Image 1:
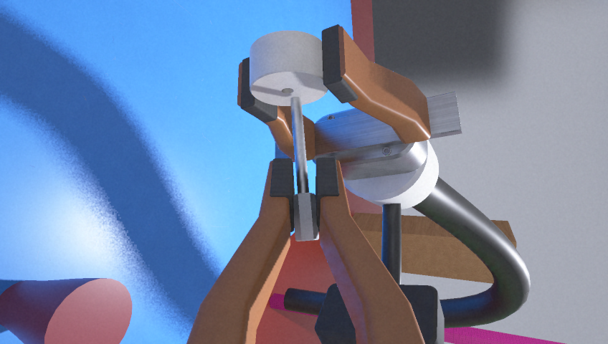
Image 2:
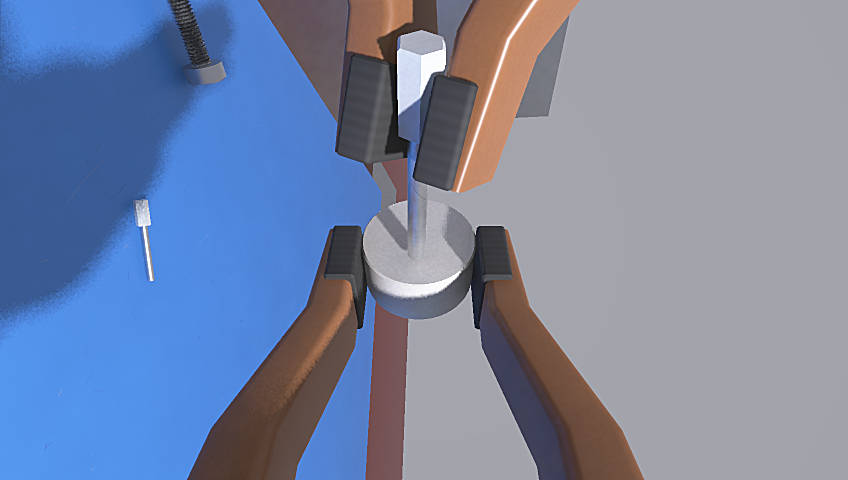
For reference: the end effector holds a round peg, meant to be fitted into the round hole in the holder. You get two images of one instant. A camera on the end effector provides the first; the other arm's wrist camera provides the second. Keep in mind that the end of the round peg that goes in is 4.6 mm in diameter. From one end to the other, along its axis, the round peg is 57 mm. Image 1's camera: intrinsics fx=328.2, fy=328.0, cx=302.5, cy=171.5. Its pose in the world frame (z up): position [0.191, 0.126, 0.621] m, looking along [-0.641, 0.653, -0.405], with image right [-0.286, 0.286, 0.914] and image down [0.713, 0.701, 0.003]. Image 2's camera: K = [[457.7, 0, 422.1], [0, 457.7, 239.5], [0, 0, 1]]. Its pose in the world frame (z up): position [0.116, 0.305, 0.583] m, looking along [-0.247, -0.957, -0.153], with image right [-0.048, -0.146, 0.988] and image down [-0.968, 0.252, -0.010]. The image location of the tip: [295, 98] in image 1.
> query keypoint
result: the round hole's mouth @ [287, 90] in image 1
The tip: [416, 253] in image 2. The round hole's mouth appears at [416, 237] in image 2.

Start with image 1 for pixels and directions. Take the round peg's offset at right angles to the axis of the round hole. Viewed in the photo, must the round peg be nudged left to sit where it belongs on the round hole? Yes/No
Yes

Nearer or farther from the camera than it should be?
farther

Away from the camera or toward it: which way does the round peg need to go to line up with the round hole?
toward

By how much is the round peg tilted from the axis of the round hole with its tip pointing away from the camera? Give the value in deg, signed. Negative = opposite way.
-1.4

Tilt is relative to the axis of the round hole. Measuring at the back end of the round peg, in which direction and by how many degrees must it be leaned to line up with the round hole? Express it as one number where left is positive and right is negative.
+2.4°

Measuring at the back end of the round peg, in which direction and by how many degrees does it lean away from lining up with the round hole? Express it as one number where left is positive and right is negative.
-2.4°

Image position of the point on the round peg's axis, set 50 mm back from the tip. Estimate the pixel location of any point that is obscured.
[305, 221]

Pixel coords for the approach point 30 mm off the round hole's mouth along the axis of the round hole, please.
[290, 164]

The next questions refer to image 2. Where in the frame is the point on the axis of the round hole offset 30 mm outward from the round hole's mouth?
[415, 148]

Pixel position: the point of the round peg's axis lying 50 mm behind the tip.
[420, 82]

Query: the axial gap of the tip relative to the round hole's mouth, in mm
1.1 mm

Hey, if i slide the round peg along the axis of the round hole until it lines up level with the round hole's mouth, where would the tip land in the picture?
[416, 255]

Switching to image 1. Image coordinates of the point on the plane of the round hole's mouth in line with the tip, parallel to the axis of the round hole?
[295, 96]
